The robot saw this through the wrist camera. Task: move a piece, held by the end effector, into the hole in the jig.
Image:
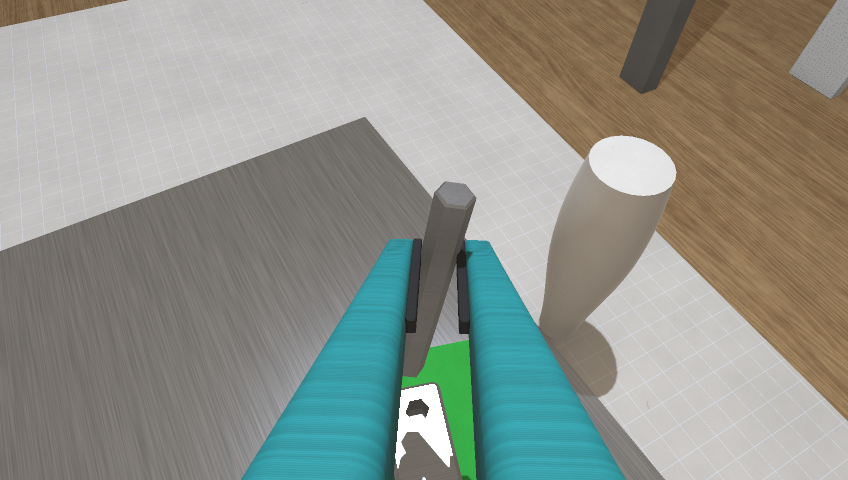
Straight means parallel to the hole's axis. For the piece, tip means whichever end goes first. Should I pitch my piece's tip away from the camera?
Yes.
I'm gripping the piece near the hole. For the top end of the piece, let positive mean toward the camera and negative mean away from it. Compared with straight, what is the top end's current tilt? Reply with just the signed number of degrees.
-4
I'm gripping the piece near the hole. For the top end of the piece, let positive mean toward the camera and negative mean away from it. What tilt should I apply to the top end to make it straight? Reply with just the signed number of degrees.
4
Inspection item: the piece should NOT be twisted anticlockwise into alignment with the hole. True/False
False
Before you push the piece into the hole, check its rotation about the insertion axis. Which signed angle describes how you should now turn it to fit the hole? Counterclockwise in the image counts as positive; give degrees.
+14°
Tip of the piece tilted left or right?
Left
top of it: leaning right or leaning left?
right
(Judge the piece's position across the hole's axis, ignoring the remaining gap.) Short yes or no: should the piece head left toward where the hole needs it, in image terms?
No
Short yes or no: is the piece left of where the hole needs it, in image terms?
Yes
